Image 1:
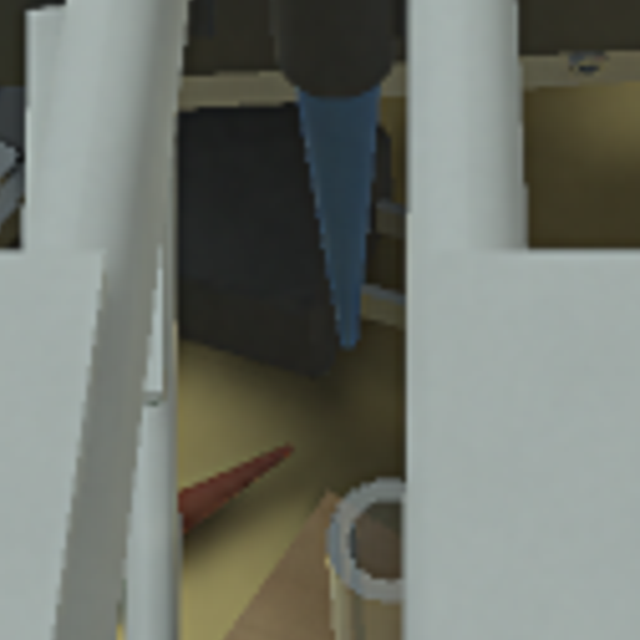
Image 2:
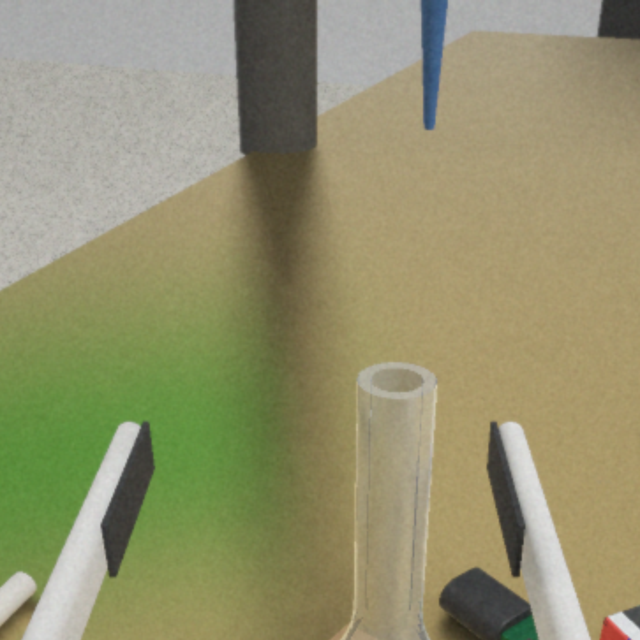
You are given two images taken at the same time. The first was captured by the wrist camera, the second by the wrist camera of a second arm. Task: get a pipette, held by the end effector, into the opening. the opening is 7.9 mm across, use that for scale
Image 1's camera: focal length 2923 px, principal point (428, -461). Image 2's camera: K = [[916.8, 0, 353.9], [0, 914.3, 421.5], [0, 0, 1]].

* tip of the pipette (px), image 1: (348, 341)
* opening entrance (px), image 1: (390, 539)
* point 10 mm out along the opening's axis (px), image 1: (388, 492)
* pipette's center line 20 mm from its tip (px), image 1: (343, 220)
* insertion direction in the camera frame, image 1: [0.01, 0.69, 0.73]
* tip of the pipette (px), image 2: (429, 128)
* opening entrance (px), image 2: (397, 380)
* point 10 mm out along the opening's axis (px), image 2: (399, 318)
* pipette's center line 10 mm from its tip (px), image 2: (432, 45)
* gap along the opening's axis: 37.0 mm
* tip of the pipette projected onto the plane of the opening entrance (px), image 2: (416, 383)
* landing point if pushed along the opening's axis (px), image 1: (360, 531)

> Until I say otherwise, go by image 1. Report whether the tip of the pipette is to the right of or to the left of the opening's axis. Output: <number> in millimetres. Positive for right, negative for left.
-2.8

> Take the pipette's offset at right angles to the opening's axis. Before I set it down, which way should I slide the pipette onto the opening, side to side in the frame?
Right

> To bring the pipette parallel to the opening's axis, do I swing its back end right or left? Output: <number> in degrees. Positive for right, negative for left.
-1

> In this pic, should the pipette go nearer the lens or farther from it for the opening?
Nearer

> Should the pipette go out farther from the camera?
No
